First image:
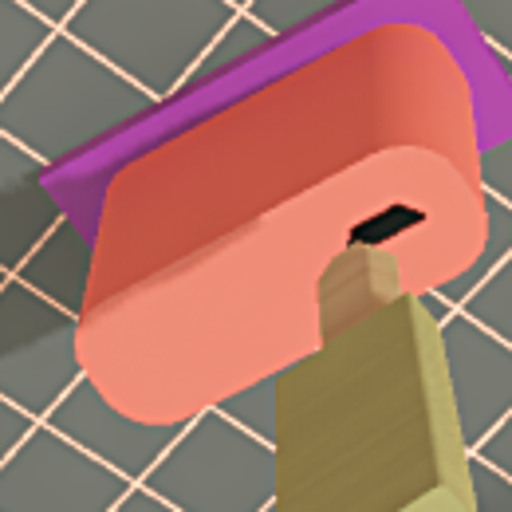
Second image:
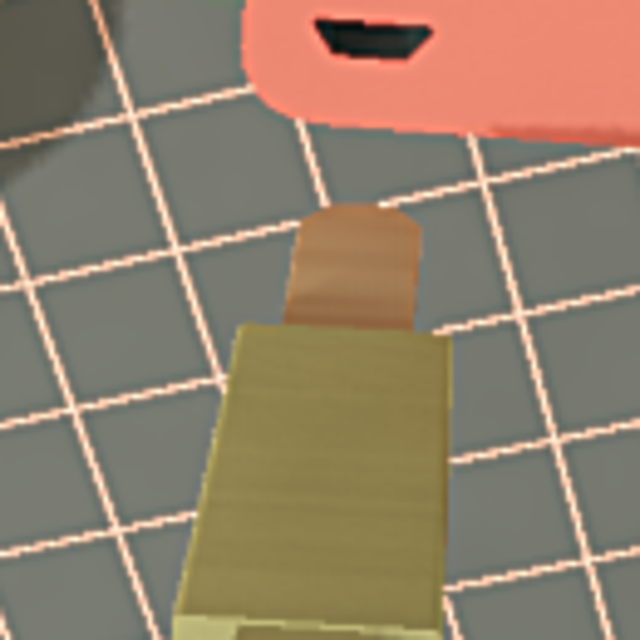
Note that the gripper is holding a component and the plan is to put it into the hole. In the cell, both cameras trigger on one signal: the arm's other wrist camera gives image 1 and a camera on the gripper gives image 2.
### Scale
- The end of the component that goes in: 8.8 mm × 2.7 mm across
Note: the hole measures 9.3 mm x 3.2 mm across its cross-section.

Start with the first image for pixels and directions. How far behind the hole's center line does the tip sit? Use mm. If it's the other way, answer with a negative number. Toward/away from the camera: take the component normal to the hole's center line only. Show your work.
The first image: tip at (348, 255), hole at (381, 227)
The second image: tip at (363, 213), hole at (371, 40)
Let g be the gap along the axis, d the offset away from the first image's camera, and s the offset to the right in the first image
s ≈ -3.2 mm
In the first image it looks 2.4 mm out along the axis: 0.5 g + 0.86 d + 0.01 s = 2.4
In the second image it looks 12.4 mm out along the axis: 0.45 g - 0.72 d - 0.52 s = 12.4
Solving: g = 14.7 mm, d = -5.7 mm
=> -5.7
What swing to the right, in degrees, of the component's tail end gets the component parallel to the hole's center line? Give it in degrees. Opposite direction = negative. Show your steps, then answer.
Tip at (348, 255)
30 mm back along its center line: (365, 431)
If it were straight, that would be at (349, 452)
The difference has a component of 16.0 px to the right
At about 12.6 px/mm, that's 16.0 / 12.6 = 1.3 mm
Its tail end leans asin(1.3 / 30) = 2° that way, so its tip points to the left
=> -2
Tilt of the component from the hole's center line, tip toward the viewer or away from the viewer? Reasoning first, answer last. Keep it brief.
If it were straight, the component would be seen about 31° from end-on
It's seen about 28° from end-on
Its tail end leans 31 - 28 = 3° toward the viewer, so its tip points away from the viewer
=> Away
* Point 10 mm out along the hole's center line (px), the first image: (383, 280)
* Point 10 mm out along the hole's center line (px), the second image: (372, 102)
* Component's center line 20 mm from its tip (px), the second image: (342, 375)
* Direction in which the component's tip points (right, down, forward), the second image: [0.11, -0.44, 0.89]
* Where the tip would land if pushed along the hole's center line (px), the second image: (363, 116)
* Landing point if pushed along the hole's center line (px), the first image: (348, 177)
